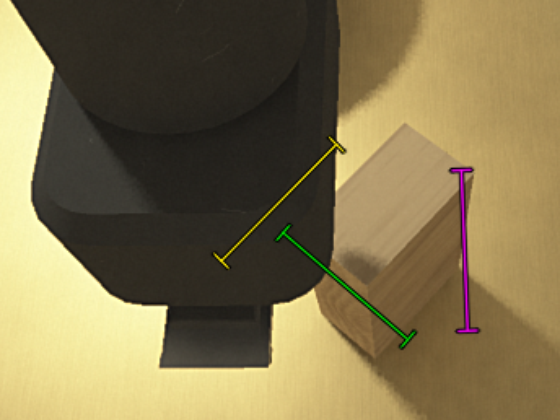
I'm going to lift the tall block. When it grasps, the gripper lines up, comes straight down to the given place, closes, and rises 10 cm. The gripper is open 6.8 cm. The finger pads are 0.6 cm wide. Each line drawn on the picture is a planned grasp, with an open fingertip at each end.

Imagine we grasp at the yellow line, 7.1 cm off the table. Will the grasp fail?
Yes
